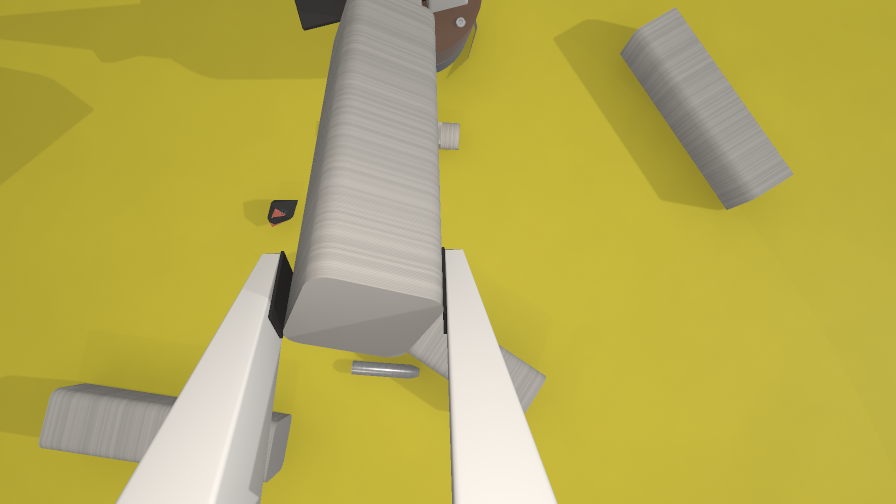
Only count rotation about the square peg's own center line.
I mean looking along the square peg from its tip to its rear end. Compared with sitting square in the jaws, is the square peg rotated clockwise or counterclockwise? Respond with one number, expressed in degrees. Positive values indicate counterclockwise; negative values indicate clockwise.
25
